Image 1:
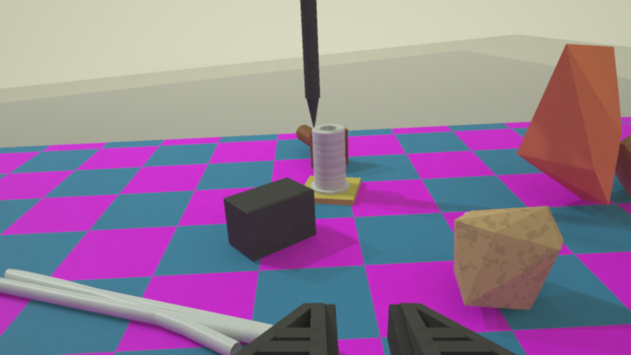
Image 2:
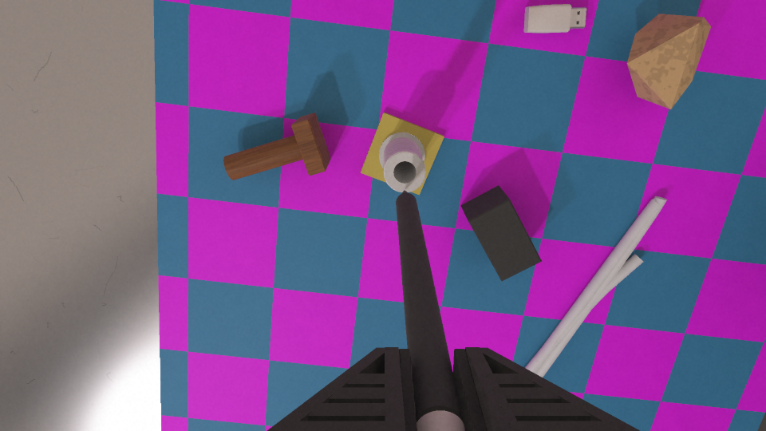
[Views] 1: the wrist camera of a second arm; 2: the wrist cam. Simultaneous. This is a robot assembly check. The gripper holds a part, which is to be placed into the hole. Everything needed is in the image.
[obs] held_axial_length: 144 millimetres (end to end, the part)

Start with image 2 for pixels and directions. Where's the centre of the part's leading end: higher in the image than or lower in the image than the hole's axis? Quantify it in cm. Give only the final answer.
0.7 cm lower
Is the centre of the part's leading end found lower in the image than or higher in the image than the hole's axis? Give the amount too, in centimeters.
0.7 cm lower
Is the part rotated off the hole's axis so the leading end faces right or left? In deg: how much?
0 deg
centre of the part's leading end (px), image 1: [314, 127]
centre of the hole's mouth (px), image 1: [328, 128]
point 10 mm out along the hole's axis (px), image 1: [327, 108]
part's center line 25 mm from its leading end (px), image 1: [311, 77]
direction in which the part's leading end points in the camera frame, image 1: [0.04, 0.92, 0.38]
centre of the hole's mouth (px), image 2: [404, 172]
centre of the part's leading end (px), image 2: [404, 191]
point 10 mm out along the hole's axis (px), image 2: [405, 178]
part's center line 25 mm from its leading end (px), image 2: [407, 211]
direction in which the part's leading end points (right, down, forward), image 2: [0.00, -0.32, 0.95]
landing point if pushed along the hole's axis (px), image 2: [404, 190]
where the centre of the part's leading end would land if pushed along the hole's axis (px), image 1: [314, 129]
